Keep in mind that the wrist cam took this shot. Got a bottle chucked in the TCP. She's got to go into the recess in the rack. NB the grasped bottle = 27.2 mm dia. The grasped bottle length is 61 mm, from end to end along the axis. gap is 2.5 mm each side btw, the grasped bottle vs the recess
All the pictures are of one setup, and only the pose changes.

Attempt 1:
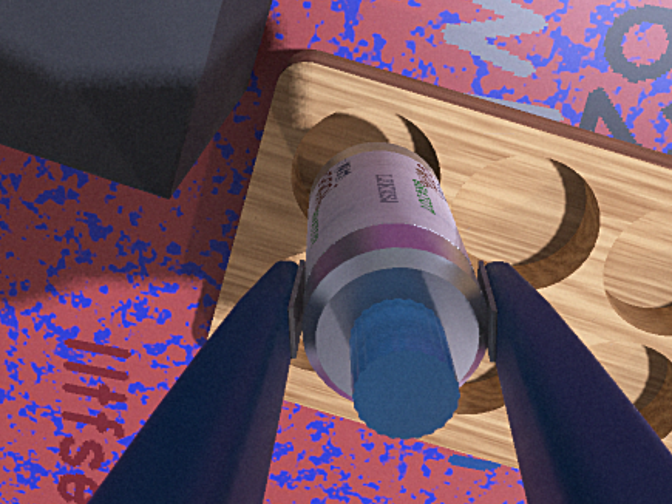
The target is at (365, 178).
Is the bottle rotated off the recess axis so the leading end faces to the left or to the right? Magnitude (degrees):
4.5° left
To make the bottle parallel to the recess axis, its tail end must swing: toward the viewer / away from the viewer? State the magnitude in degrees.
0.5° away
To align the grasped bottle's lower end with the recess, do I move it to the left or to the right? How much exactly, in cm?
0.23 cm left
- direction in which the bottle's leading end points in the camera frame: [0.01, -0.32, 0.95]

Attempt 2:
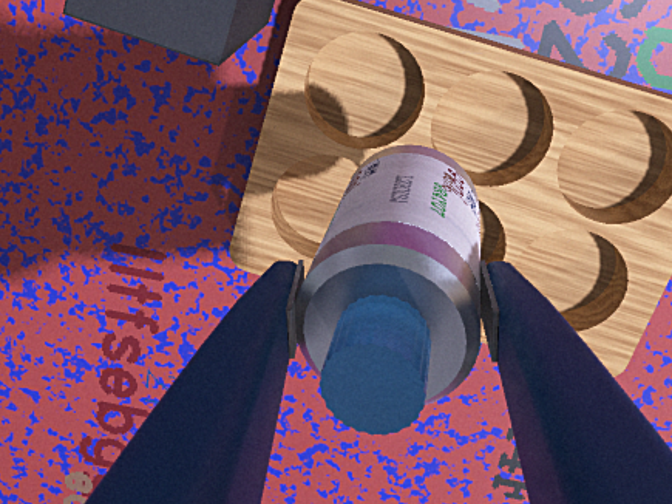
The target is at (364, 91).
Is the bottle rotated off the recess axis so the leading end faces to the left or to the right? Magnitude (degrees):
6.6° right
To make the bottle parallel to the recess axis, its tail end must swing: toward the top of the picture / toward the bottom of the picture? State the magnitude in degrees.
0.9° up
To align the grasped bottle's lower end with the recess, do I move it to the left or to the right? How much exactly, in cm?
1.14 cm left
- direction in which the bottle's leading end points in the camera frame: [0.21, -0.30, 0.93]
